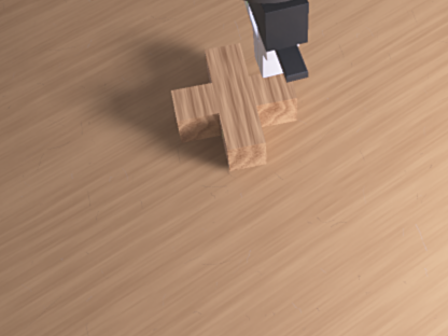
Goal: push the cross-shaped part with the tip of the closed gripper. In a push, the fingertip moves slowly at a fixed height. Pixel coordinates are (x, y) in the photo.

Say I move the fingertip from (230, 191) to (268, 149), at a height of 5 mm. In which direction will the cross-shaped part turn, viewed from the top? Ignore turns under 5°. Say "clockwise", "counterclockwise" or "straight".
counterclockwise
